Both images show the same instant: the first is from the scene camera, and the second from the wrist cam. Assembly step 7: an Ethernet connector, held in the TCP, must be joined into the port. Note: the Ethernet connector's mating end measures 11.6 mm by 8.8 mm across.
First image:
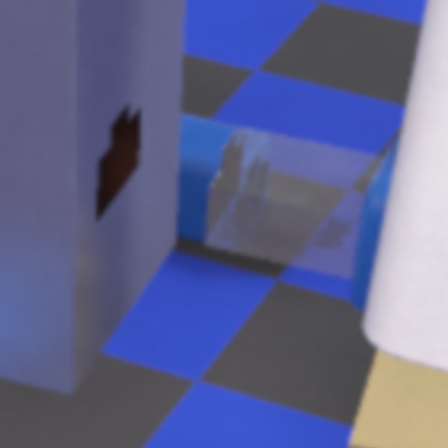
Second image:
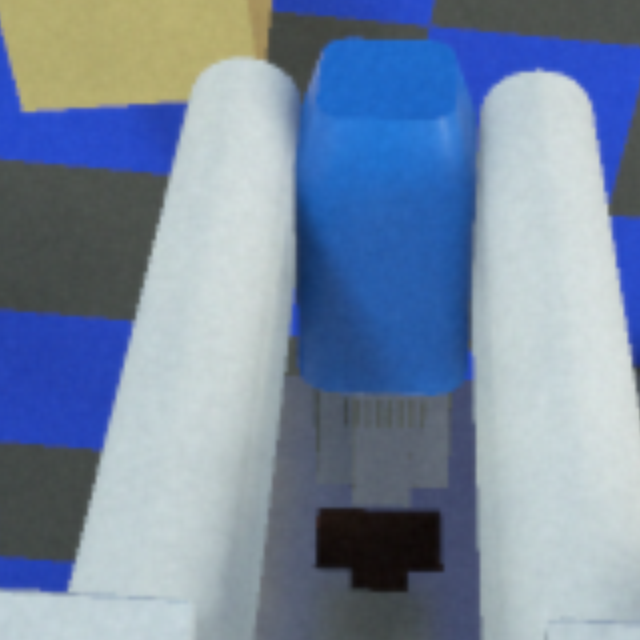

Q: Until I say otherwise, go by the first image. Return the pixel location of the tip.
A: (225, 187)
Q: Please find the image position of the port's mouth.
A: (118, 164)
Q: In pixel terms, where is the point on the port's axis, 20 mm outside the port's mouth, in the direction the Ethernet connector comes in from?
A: (311, 205)
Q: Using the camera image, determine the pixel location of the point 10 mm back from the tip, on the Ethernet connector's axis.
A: (323, 209)
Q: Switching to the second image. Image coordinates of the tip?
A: (382, 458)
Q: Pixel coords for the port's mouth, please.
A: (379, 539)
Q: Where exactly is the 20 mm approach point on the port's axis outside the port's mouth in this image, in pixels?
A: (386, 391)
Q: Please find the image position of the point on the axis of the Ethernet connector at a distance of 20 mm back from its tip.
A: (384, 292)
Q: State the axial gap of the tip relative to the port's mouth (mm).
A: 11.1
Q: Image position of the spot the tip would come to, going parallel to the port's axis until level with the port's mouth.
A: (378, 538)
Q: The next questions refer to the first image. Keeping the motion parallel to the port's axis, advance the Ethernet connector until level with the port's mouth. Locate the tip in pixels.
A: (119, 165)
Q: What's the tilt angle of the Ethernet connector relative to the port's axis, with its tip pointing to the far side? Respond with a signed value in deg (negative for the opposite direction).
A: -2
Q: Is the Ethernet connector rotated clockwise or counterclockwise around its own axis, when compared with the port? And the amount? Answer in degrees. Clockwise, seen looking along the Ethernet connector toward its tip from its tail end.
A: 2 degrees clockwise
